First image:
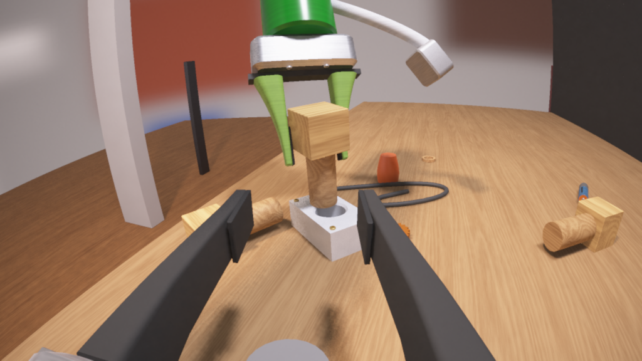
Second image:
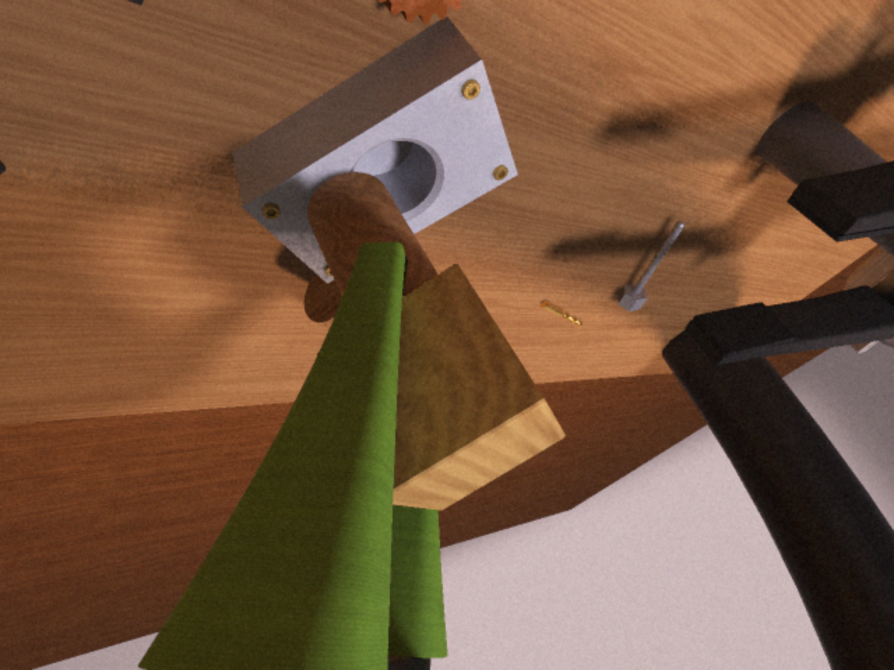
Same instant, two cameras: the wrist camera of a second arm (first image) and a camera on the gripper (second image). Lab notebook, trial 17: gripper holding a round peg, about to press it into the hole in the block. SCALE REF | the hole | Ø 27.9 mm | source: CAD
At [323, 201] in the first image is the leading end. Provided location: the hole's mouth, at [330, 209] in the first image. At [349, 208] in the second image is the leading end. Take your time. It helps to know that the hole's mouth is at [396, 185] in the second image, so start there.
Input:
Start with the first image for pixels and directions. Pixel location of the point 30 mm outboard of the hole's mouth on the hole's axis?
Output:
[328, 178]
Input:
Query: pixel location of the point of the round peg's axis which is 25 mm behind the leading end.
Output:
[321, 177]
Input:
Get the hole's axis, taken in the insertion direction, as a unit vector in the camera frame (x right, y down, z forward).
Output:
[0.06, 0.93, 0.37]
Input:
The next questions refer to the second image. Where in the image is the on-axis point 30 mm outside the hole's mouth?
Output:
[427, 250]
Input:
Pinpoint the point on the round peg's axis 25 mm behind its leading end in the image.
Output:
[378, 263]
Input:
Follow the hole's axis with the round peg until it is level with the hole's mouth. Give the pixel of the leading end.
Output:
[348, 205]
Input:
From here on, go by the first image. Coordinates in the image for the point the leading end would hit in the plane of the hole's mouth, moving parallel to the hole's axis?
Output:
[323, 202]
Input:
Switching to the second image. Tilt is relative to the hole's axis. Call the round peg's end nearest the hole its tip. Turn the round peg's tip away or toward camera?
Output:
away
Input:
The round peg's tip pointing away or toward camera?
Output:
toward
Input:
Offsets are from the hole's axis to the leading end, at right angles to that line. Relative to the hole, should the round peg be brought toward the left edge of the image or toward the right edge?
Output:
It should be brought toward the right edge.
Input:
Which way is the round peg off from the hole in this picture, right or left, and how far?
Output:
Left, 17 mm
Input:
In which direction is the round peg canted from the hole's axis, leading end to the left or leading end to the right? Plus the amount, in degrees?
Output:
5.3° left
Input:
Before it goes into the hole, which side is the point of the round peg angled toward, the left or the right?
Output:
It's angled toward the left.
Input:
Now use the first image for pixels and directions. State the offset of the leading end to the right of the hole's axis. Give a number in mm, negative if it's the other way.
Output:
-6
